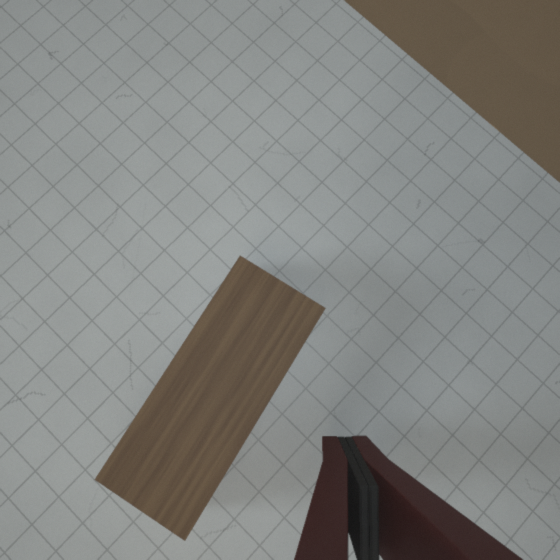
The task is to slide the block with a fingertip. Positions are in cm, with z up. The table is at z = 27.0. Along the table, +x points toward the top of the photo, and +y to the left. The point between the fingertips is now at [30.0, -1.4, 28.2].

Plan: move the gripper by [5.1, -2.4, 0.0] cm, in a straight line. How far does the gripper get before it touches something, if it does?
All the way

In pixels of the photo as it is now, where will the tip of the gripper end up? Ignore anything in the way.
[409, 312]

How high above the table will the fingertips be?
1.2 cm

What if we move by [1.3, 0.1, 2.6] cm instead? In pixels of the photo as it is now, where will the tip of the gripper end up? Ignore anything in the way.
[357, 449]

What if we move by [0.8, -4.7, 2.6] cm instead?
[533, 464]
